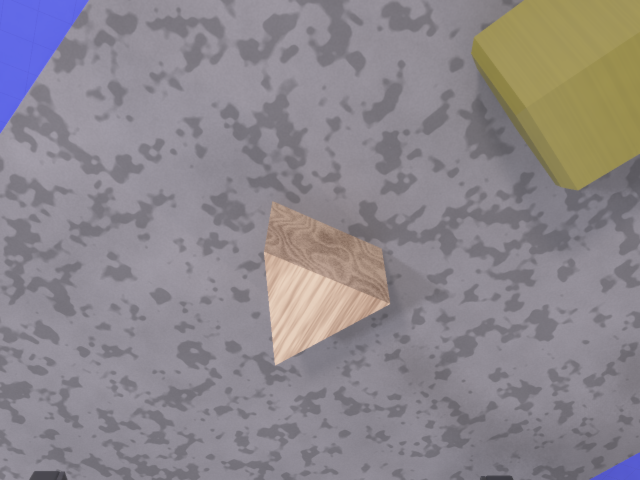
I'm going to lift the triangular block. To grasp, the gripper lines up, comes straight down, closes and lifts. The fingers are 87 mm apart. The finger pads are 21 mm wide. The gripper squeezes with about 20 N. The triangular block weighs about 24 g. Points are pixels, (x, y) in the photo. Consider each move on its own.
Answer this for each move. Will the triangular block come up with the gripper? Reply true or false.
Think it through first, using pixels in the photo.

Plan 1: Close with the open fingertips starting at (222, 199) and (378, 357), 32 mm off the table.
Way in: clear.
The fingers overlap it by 5 mm from their tips.
Width at the pads: 42 mm
Once gripped, the pads press on it head-on.
Weight: about 24 g
Center of mass: (310, 279), 5 mm horizontally from the middle of where it's gripped
The pads can hold that.
Answer: true

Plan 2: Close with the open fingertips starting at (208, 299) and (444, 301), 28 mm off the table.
Way in: clear.
The fingers overlap it by 8 mm from their tips.
Width at the pads: 42 mm
Once gripped, the pads press on it head-on.
Weight: about 24 g
Center of mass: (310, 279), 5 mm horizontally from the middle of where it's gripped
The pads can hold that.
Answer: true
